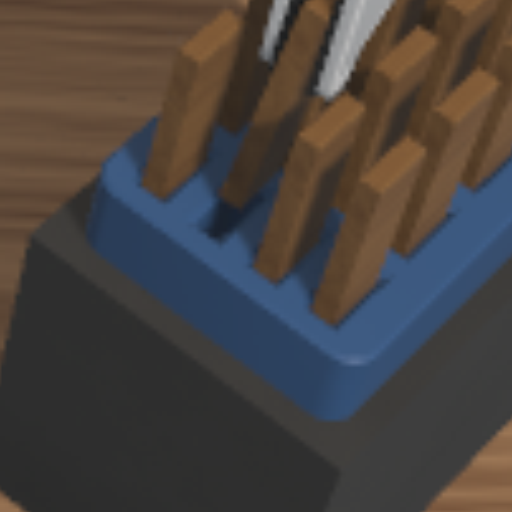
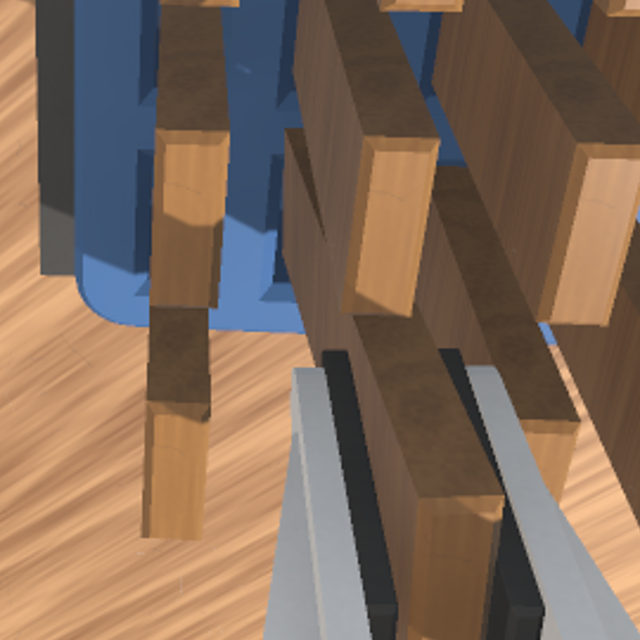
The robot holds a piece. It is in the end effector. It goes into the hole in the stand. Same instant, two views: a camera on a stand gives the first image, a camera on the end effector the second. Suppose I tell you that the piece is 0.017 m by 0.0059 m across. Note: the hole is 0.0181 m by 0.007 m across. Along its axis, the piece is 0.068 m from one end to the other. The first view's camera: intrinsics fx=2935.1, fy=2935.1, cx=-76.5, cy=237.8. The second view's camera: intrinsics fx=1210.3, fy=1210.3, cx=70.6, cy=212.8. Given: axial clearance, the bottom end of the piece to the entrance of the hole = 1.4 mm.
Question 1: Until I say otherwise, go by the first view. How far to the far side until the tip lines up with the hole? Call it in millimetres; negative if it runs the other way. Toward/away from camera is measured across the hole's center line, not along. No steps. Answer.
-6.6
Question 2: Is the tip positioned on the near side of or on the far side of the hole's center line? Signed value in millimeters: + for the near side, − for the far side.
-6.6
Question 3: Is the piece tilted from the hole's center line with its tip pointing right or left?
left
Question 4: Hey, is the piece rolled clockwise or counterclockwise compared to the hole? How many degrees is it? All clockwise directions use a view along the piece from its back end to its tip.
4° counterclockwise
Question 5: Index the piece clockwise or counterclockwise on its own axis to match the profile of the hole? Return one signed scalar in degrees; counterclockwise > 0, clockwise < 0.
-4
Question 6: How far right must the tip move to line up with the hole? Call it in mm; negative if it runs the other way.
-2.1
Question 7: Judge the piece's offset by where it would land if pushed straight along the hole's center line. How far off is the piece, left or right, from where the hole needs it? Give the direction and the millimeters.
2.1 mm right
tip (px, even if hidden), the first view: (248,184)
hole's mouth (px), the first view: (231,206)
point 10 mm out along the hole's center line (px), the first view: (240,179)
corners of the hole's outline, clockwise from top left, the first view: (195,219), (243,175), (267,193), (219,237)
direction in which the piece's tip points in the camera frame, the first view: [-0.19, 0.59, 0.78]
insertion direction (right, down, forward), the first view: [-0.10, 0.60, 0.79]
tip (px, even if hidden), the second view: (306,188)
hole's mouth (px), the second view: (307,231)
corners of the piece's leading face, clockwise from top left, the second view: (290,131), (326,129), (322,242), (288,244)
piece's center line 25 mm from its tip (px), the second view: (345,293)
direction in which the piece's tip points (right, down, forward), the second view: [0.02, -0.45, 0.89]
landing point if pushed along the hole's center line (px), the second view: (305,183)
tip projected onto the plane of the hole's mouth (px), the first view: (247,187)
